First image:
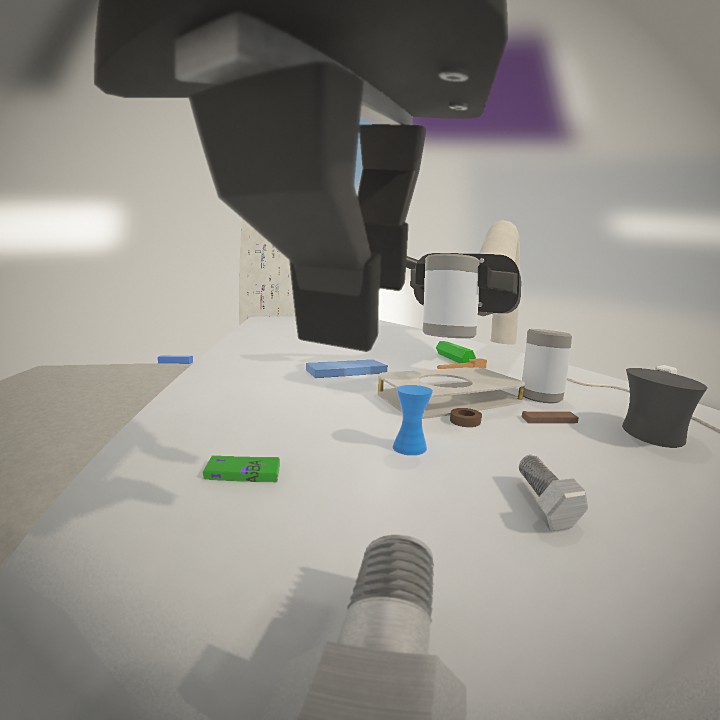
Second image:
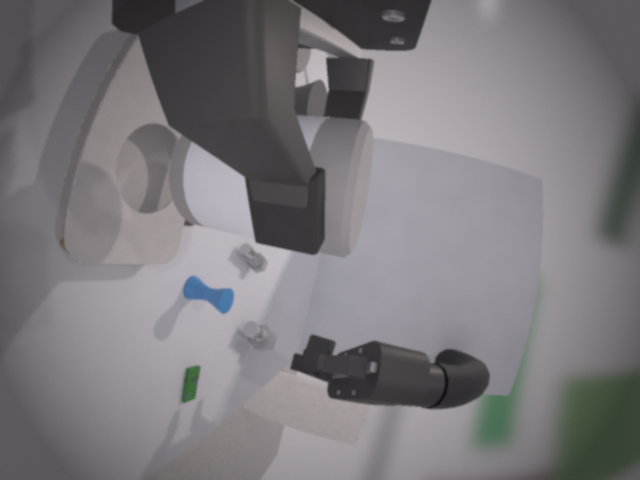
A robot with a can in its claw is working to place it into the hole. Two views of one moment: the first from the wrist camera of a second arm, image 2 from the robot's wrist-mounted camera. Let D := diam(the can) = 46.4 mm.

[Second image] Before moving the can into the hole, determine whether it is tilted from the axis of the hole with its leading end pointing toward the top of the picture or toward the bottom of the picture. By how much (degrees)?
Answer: 0 degrees
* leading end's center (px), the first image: (449, 335)
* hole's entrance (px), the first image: (445, 380)
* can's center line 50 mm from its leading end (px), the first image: (452, 276)
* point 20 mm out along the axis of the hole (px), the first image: (447, 357)
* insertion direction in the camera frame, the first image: [-0.03, 0.98, 0.18]
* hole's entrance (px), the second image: (153, 168)
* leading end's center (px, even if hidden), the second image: (206, 171)
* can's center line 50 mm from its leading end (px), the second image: (317, 183)
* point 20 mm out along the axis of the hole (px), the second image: (177, 169)
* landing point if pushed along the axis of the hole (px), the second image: (153, 168)
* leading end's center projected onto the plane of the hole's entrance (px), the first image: (445, 380)
